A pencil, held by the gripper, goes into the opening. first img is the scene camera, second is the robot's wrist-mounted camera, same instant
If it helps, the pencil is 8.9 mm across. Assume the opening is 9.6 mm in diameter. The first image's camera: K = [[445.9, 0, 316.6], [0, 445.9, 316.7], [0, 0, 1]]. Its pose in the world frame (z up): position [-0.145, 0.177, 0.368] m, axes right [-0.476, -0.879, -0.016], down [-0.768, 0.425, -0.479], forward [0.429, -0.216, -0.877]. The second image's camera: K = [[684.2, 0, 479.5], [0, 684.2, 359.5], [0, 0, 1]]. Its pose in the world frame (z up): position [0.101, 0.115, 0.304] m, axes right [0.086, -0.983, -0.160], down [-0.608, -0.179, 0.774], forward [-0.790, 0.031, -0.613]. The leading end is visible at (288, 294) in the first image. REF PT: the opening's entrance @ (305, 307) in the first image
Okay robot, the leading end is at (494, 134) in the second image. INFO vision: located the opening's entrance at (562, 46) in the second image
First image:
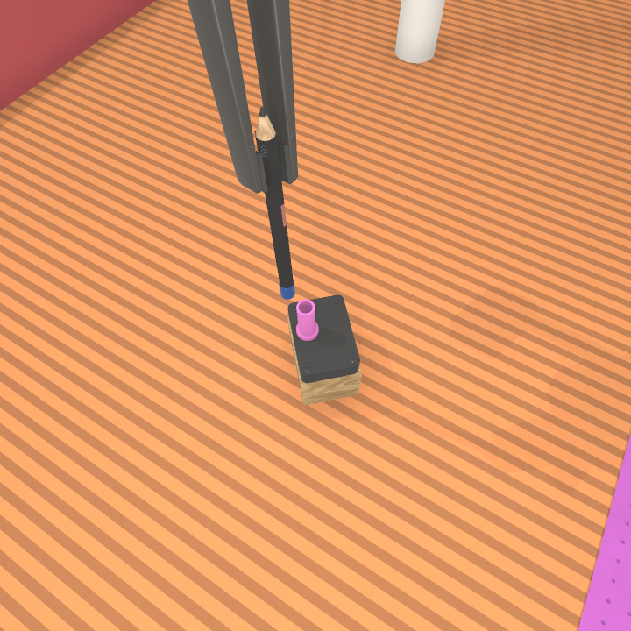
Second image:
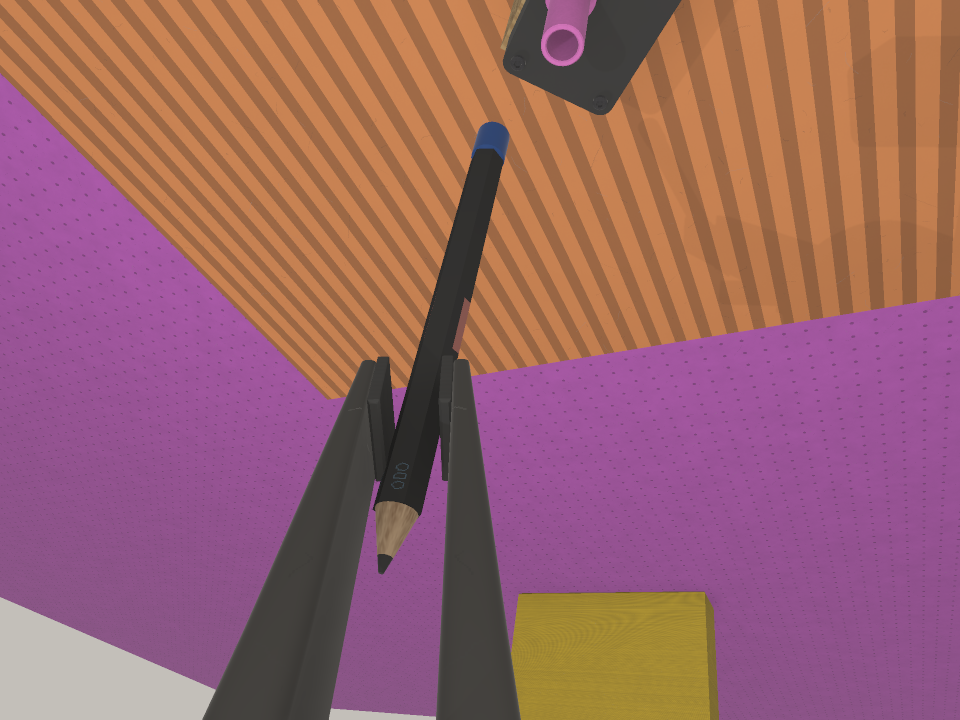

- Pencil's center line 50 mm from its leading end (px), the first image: (280, 241)
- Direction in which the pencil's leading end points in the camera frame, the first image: [0.02, 0.48, 0.88]
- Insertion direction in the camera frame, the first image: [0.02, 0.48, 0.88]
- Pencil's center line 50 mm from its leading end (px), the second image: (462, 257)
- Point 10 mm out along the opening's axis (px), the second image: (559, 62)
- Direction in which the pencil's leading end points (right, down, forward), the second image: [0.16, -0.77, 0.61]
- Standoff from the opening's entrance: 39.2 mm
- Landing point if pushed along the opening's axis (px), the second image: (512, 62)
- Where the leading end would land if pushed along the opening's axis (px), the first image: (292, 324)
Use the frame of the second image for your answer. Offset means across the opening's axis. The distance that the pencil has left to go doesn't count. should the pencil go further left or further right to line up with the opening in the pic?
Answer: further right
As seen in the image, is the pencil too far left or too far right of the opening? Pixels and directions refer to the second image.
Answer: Too far left
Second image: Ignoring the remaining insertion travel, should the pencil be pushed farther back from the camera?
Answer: No.
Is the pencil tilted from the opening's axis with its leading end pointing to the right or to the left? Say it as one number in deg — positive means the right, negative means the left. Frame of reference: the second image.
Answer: 0.0
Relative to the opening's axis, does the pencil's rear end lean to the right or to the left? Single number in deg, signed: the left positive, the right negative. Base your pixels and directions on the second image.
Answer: 0.0
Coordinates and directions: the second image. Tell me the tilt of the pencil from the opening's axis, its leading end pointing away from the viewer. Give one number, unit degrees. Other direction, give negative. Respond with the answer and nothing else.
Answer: 0.0
